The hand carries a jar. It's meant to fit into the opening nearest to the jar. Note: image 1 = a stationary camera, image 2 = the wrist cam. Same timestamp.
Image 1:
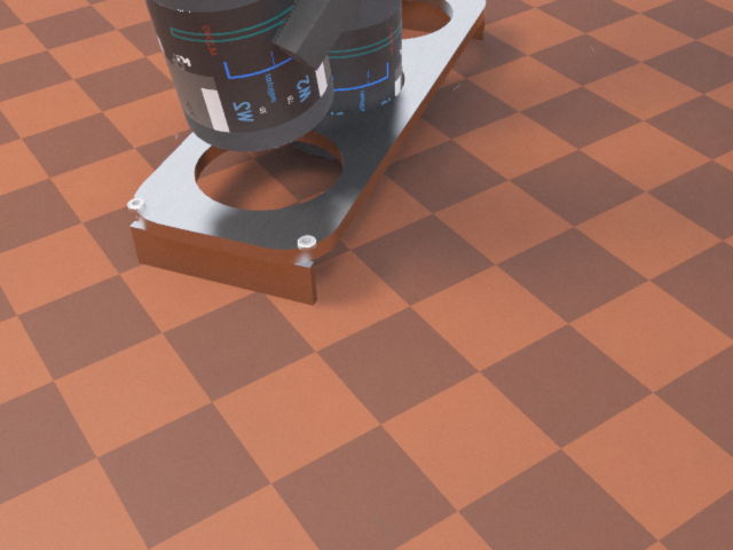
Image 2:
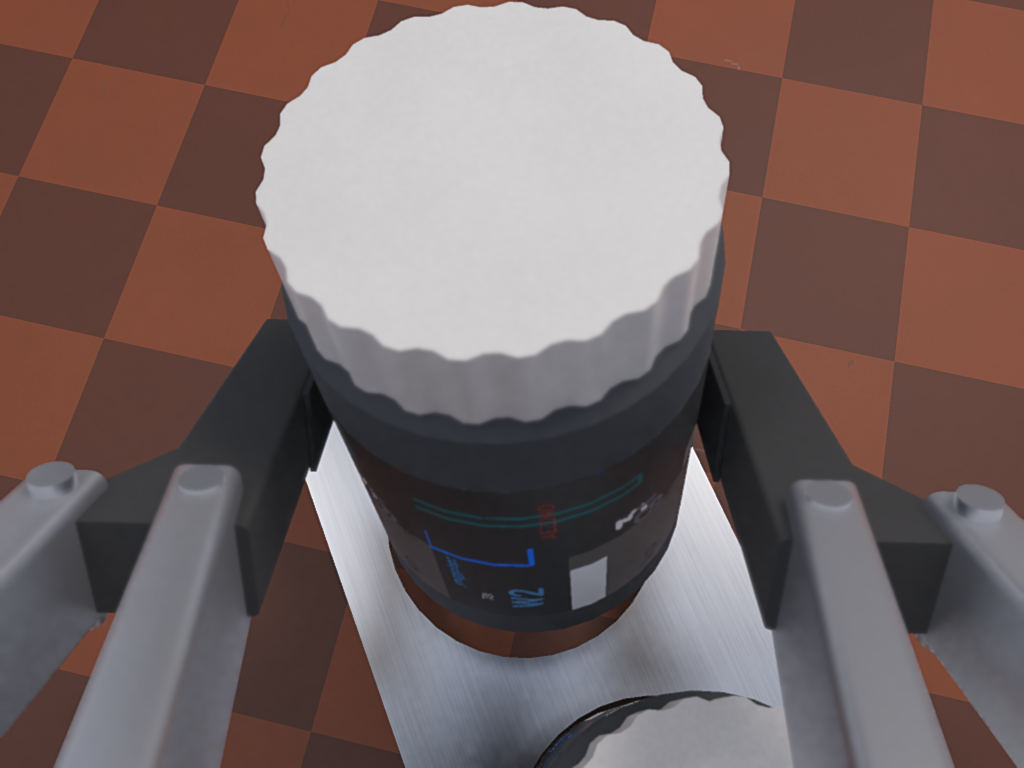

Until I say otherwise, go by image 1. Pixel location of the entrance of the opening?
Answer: (269, 165)
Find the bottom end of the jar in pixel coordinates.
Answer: (260, 103)
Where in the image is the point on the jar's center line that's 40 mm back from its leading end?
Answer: (234, 2)
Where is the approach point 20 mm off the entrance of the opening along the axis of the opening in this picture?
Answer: (263, 115)
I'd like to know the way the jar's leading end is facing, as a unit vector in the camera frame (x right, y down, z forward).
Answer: [0.11, 0.63, 0.77]
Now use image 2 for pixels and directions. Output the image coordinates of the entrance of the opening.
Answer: (522, 518)
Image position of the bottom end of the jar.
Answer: (531, 491)
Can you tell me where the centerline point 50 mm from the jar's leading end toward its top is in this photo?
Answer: (510, 327)
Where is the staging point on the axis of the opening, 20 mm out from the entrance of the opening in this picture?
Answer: (524, 494)
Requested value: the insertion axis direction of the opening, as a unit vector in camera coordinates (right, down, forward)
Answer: [-0.01, 0.34, 0.94]
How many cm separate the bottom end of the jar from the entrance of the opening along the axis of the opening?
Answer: 2.41 cm
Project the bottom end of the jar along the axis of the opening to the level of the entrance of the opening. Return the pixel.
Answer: (528, 520)
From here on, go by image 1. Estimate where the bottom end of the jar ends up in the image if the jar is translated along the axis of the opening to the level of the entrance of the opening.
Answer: (267, 163)
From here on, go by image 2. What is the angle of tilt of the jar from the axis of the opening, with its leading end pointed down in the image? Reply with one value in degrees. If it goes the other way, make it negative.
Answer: 11
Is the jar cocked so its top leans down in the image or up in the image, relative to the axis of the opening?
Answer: Up
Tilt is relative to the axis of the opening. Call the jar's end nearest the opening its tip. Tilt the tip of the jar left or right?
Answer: Left
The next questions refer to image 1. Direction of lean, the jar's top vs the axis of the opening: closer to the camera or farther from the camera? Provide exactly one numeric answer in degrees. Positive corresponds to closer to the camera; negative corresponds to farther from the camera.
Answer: 10
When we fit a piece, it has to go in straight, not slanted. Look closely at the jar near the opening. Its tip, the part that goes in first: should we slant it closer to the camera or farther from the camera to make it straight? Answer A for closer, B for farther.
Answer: A
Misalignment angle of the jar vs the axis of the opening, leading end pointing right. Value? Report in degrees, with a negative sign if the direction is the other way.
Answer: 6
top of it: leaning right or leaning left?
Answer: left
